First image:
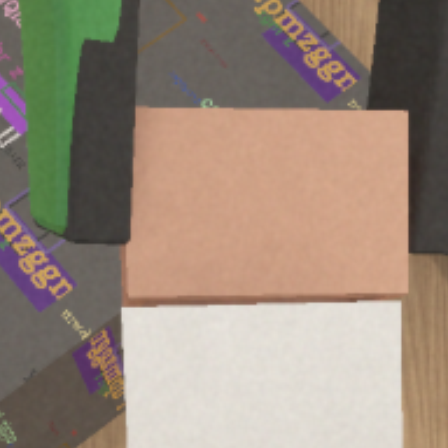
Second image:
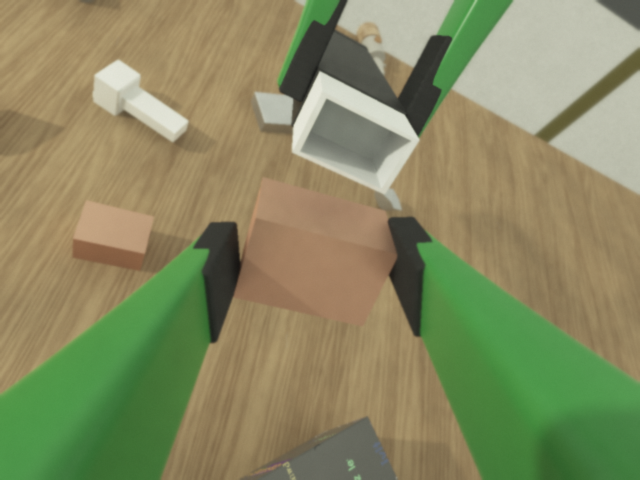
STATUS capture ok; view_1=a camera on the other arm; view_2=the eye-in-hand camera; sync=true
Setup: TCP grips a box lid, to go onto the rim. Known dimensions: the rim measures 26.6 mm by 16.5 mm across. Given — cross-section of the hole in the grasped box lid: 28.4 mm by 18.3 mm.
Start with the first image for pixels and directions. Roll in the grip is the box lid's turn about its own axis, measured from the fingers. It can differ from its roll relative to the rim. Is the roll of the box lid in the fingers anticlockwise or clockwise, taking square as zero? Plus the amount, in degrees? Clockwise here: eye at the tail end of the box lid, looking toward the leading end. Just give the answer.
Clockwise, 18.7°

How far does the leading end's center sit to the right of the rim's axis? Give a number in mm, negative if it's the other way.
-0.5

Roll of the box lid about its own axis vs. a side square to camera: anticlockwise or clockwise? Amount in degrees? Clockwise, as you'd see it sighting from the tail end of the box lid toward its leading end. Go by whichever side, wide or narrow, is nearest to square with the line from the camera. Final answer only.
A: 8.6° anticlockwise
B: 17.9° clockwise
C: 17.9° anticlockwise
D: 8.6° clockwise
A

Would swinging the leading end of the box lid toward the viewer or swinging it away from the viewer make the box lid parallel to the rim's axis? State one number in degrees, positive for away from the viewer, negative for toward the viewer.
0.0

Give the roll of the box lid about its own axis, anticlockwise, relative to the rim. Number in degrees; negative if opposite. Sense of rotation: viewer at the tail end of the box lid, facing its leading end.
8.8

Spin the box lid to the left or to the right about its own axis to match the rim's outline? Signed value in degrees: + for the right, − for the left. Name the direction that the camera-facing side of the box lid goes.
-8.8

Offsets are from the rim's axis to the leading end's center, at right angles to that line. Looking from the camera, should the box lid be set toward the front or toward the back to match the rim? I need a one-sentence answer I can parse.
It should be set toward the front.

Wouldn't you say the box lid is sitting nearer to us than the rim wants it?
No

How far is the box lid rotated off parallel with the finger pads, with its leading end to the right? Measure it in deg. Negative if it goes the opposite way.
0.0

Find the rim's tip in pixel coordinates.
(261, 308)

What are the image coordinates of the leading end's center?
(256, 303)

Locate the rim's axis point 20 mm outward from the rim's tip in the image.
(256, 102)

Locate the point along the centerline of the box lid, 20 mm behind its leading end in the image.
(252, 135)

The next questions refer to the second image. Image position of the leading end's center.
(312, 230)

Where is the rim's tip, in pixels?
(355, 146)

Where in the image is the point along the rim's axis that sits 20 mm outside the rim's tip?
(364, 181)

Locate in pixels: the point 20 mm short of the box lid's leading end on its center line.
(313, 275)

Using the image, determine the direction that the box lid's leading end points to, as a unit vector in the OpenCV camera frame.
[-0.03, -0.54, 0.84]

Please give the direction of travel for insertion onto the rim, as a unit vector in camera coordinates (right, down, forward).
[-0.03, -0.54, 0.84]

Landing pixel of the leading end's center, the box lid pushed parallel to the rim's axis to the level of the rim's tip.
(312, 226)

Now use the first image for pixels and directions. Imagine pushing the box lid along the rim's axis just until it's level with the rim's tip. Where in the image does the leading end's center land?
(257, 318)

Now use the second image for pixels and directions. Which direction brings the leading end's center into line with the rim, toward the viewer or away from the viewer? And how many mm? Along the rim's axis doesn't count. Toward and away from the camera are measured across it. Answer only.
Toward, 21.3 mm

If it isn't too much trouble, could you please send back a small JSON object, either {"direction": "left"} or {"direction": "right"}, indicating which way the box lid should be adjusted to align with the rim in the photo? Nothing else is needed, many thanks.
{"direction": "right"}

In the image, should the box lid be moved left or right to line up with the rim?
Right
